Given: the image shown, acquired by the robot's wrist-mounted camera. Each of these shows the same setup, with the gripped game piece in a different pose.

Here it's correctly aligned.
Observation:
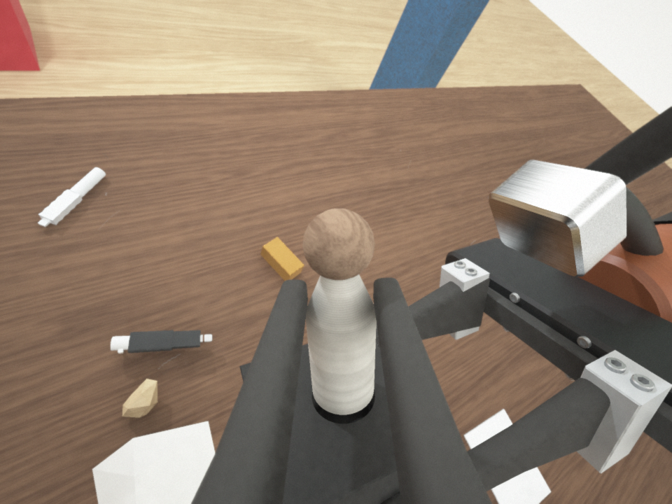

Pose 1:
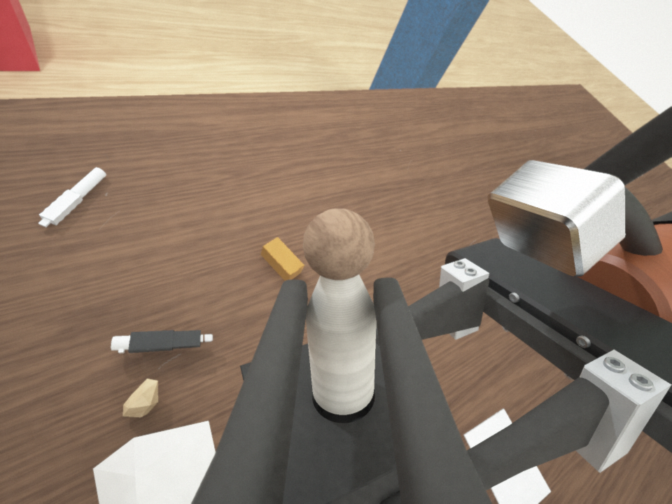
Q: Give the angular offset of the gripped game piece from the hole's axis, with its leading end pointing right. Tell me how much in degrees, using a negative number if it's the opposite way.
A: 0.0

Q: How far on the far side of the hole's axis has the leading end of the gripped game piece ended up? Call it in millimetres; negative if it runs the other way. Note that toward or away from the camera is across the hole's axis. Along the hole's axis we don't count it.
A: -0.4

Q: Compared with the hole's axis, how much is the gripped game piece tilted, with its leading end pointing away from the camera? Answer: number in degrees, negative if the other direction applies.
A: 0.0
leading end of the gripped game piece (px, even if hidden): (343, 387)
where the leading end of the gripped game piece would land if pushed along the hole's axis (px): (343, 394)

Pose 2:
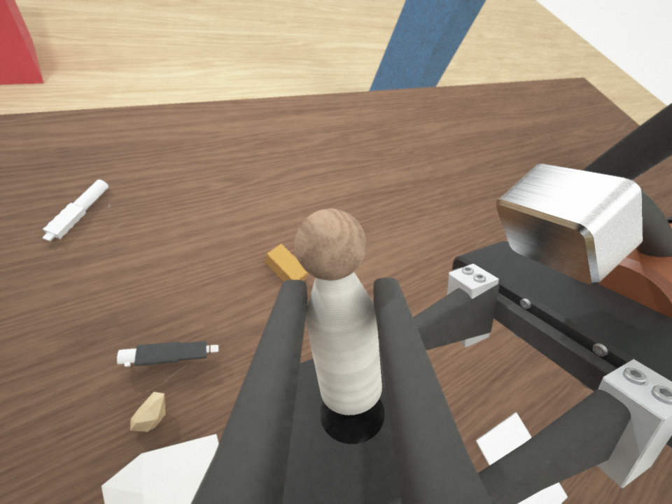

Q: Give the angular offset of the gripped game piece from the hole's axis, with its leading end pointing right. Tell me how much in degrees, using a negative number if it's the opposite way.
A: 3.3

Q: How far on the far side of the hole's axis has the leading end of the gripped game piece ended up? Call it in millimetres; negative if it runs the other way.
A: 4.7

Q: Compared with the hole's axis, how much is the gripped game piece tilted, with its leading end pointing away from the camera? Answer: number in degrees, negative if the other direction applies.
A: -0.3
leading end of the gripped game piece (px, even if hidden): (351, 387)
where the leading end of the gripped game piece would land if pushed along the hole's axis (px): (351, 399)

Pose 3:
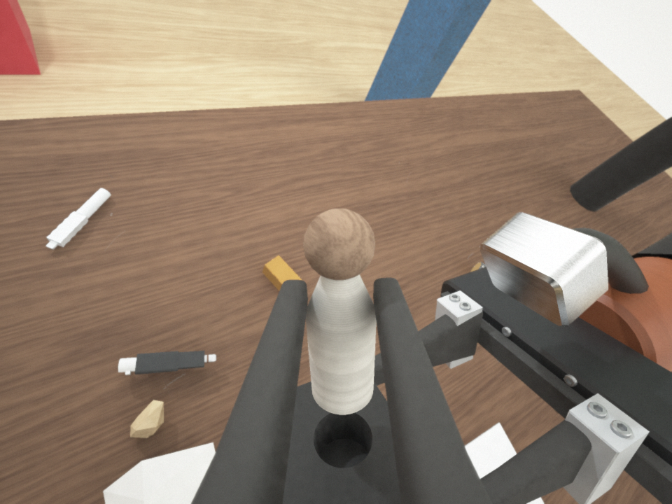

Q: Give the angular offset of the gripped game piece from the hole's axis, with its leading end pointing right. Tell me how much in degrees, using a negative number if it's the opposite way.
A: -0.4

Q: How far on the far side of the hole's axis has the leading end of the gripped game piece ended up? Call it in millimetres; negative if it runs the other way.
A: 2.3

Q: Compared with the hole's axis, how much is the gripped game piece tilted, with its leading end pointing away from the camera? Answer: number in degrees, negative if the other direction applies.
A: -0.4
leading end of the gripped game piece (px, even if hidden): (342, 387)
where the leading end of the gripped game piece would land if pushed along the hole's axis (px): (343, 430)

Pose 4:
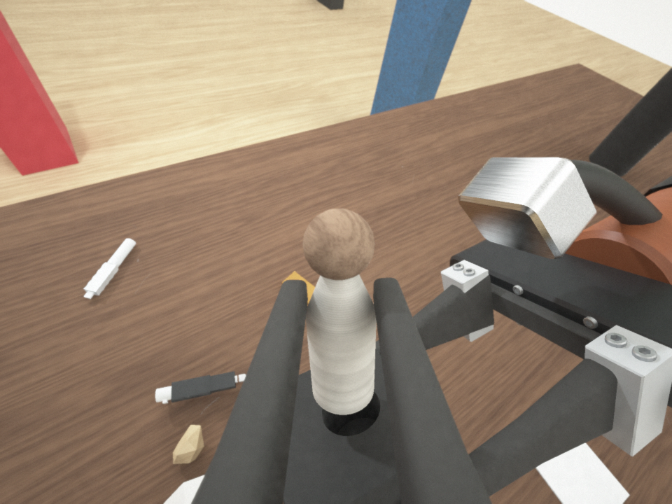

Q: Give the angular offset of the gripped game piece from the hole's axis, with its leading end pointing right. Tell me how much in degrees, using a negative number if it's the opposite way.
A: -10.4

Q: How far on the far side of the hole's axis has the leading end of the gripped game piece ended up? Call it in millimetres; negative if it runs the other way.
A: -2.8

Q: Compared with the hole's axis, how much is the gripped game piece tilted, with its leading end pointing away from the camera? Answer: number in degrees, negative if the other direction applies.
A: 7.1
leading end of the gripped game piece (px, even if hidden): (343, 387)
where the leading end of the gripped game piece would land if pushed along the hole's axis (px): (351, 415)

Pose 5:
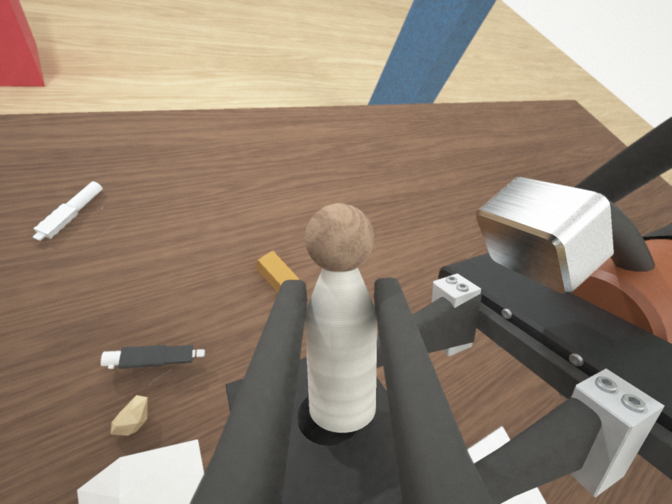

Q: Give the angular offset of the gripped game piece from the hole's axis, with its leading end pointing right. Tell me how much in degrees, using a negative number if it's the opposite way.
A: -1.0

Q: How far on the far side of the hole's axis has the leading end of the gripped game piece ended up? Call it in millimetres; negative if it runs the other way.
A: -4.3

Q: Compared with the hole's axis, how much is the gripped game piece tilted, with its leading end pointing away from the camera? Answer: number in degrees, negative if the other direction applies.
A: -10.8
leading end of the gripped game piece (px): (342, 407)
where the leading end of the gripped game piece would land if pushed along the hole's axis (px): (343, 425)

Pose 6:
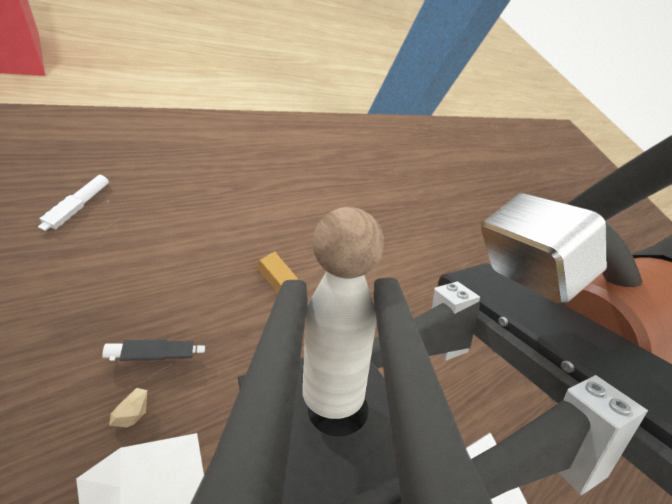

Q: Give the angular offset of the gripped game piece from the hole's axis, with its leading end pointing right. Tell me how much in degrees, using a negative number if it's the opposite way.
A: -2.9

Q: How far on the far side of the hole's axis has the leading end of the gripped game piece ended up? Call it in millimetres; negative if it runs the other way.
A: -3.0

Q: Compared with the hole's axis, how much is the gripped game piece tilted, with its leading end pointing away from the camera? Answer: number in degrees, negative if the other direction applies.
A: 0.0
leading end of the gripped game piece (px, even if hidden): (333, 392)
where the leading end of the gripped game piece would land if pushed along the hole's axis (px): (333, 415)

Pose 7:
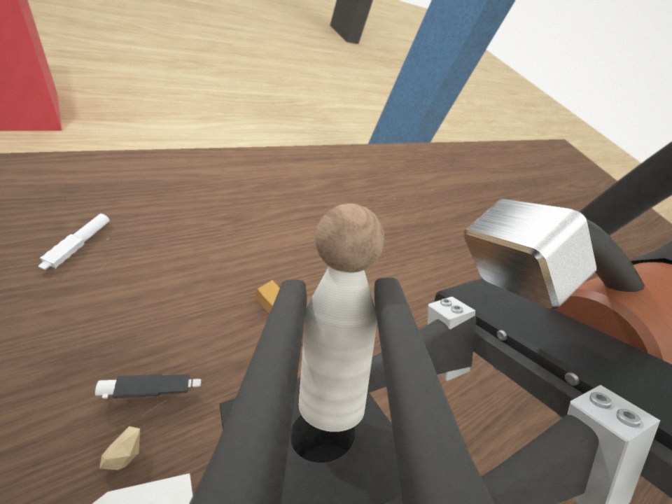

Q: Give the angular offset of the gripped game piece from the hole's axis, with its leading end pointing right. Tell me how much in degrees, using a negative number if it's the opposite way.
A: -7.7

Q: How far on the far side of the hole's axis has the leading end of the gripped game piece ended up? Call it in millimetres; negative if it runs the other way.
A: -2.1

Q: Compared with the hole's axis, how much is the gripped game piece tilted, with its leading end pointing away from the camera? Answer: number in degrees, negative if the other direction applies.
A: -3.5
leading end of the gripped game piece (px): (331, 406)
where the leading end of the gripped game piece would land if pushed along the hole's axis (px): (333, 436)
